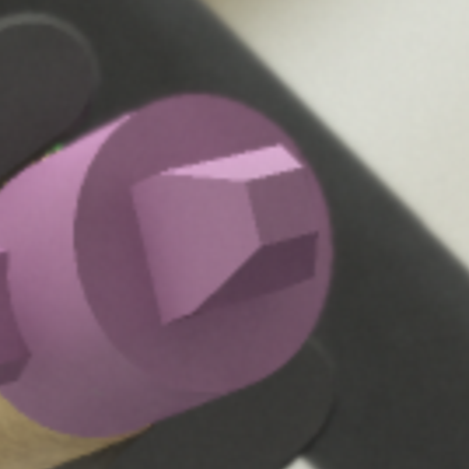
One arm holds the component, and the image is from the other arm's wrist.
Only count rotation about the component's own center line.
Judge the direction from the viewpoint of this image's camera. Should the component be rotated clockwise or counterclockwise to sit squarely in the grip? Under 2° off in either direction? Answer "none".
counterclockwise
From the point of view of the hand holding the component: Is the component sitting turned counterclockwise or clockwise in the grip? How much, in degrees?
counterclockwise, 26°
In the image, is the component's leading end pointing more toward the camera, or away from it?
toward
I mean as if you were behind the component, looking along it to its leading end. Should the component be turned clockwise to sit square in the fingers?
yes
